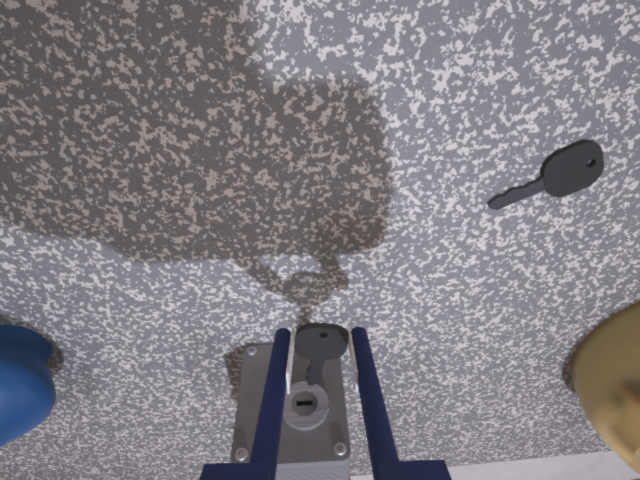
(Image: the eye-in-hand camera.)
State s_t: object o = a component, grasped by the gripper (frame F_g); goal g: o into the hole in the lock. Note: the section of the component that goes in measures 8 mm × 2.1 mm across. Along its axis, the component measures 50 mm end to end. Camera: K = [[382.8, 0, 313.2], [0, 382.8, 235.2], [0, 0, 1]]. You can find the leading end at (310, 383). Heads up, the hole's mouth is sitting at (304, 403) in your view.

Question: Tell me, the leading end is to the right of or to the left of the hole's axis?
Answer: Right

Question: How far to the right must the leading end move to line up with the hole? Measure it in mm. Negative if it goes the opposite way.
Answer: -4

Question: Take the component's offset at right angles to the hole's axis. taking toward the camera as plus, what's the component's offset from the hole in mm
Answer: -6 mm

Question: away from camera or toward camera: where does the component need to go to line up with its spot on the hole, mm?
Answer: toward camera, 6 mm

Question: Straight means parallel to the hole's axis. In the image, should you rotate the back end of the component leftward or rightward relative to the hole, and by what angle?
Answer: Leftward, 9°

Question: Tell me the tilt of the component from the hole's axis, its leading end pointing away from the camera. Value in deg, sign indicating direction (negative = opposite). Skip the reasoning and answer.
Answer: 3

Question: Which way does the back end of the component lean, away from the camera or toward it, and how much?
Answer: Toward the camera, 3 degrees.
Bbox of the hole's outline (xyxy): [296, 400, 312, 406]
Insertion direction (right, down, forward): [0.02, 0.79, 0.61]
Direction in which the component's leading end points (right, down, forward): [-0.14, 0.77, 0.63]
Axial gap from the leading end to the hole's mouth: 8 mm
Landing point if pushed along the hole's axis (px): (311, 391)
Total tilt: 9 deg
